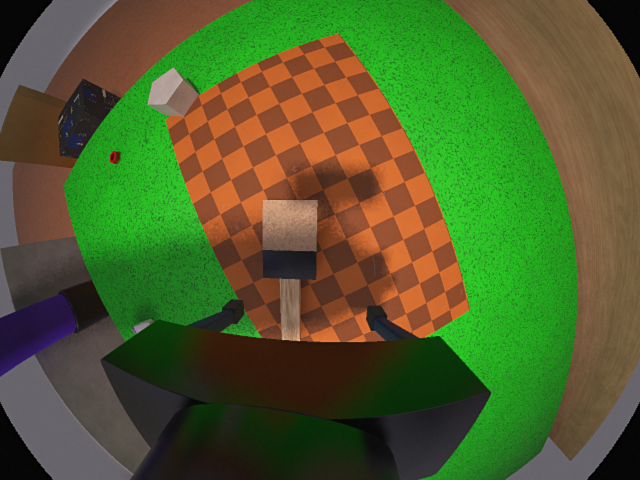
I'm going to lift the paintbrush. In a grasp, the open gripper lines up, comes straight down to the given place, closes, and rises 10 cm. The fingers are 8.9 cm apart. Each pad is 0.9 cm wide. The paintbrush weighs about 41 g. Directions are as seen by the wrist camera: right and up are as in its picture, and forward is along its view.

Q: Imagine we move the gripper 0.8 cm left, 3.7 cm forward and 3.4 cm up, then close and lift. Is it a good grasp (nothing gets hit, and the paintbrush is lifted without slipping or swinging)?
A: No

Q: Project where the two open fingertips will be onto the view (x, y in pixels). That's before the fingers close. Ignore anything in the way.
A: [248, 257] and [350, 261]

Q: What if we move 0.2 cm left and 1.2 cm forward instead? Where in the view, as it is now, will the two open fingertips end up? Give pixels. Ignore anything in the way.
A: [246, 303] and [360, 308]

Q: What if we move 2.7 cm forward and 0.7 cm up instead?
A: [253, 291] and [360, 295]

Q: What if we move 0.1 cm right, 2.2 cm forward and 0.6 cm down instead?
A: [253, 307] and [361, 311]

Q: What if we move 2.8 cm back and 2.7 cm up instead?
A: [227, 278] and [377, 284]
